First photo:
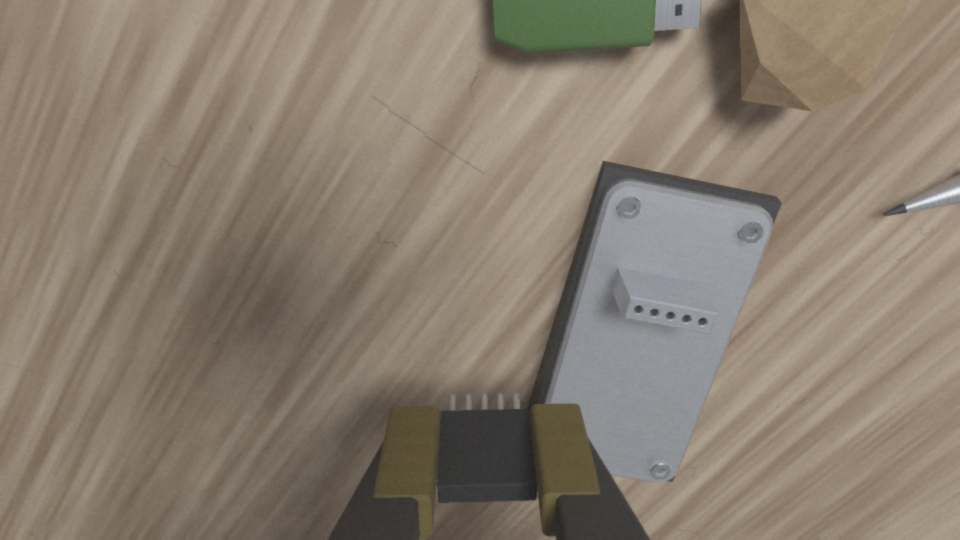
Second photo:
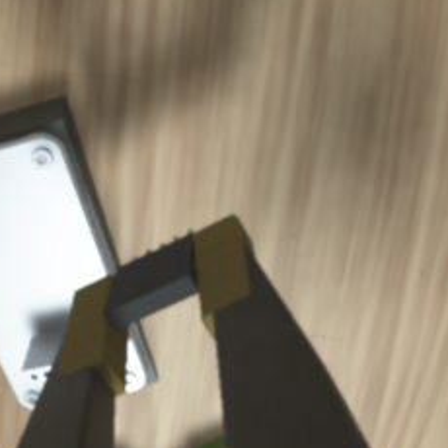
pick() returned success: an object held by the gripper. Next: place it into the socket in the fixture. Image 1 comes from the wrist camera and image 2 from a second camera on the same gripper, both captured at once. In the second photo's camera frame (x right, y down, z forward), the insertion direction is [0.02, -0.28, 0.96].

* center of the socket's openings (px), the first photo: (670, 316)
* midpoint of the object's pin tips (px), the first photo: (484, 396)
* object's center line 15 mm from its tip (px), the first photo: (485, 443)
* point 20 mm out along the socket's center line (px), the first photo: (695, 365)
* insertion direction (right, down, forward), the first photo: [0.01, -0.40, 0.92]
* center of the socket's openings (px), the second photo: (60, 372)
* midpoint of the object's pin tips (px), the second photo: (162, 245)
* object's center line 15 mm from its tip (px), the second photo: (156, 273)
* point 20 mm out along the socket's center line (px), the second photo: (48, 423)
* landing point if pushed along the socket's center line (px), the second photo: (162, 244)
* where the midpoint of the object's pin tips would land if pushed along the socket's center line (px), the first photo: (484, 395)
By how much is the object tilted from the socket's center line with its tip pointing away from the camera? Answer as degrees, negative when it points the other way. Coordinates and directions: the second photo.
3
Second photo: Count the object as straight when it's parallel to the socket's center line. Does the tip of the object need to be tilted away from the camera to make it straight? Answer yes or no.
no
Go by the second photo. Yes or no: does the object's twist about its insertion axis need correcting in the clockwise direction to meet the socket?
Yes
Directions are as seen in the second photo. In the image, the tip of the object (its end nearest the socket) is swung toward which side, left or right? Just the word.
right
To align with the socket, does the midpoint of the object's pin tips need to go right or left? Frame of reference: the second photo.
left
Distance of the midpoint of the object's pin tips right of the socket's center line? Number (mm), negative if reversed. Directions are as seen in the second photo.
19.5
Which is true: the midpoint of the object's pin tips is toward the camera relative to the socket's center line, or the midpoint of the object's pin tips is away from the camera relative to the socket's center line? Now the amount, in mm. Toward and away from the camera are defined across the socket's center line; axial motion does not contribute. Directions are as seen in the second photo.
39.3 mm toward
